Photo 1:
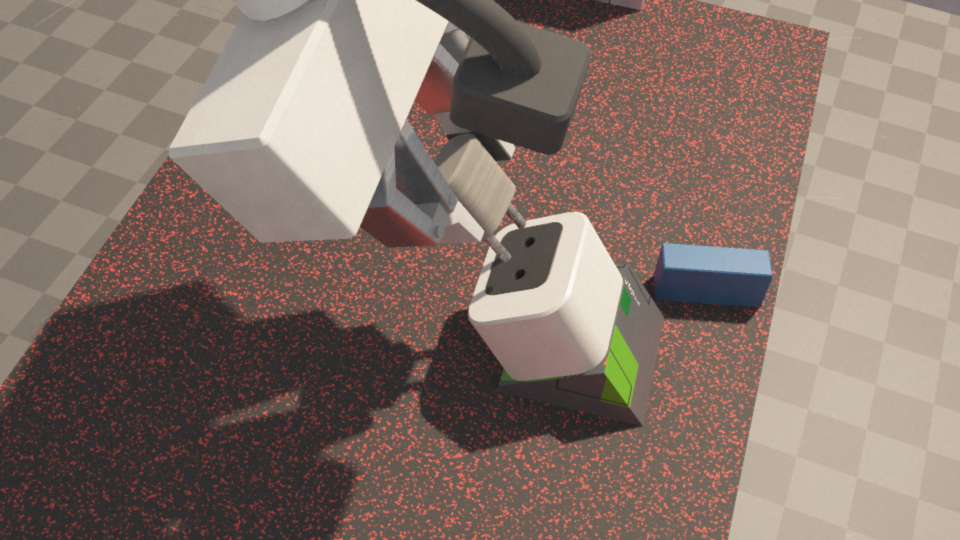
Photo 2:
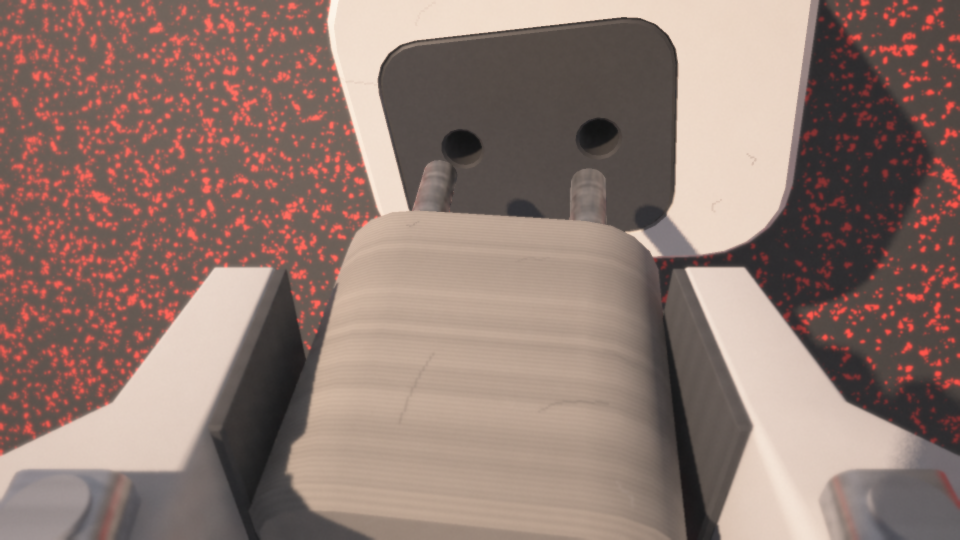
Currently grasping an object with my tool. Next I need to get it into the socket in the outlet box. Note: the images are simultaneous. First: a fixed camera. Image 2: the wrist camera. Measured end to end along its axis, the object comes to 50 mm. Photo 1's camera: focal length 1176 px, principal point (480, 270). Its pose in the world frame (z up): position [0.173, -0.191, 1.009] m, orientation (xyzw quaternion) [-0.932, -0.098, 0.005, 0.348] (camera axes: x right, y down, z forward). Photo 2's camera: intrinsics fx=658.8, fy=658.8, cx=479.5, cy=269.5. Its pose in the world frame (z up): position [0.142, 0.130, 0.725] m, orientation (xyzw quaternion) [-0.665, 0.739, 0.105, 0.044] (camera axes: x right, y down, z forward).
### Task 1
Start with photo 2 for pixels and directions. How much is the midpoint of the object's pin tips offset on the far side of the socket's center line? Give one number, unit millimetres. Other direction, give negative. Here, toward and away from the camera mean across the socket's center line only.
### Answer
0.4
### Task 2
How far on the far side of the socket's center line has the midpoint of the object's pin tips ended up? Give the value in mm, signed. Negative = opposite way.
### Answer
0.4
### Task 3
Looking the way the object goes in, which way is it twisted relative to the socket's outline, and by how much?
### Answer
Clockwise, 9°
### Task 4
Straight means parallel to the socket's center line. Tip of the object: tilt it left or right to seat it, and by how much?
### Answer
Right by 2°
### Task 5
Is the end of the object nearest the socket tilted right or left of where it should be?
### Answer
left
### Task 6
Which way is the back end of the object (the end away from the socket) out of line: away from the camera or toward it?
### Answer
Away from the camera
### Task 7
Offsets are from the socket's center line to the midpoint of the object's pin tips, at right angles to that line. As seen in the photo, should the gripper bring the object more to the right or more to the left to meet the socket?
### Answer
It should bring it more to the right.
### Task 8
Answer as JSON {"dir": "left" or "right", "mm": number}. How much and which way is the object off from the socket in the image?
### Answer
{"dir": "left", "mm": 1.2}
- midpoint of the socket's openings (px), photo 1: (523, 258)
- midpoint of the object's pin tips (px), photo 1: (515, 242)
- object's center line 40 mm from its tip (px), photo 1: (461, 177)
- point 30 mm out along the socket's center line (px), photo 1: (491, 208)
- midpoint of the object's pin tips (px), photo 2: (514, 175)
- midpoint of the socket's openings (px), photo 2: (529, 144)
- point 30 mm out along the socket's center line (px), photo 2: (504, 277)
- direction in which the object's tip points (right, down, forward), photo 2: [0.12, -0.70, 0.70]
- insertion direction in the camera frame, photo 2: [0.15, -0.61, 0.78]
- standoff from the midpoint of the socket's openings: 8.6 mm
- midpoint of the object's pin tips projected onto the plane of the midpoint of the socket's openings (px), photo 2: (520, 145)
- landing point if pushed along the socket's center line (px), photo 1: (524, 256)
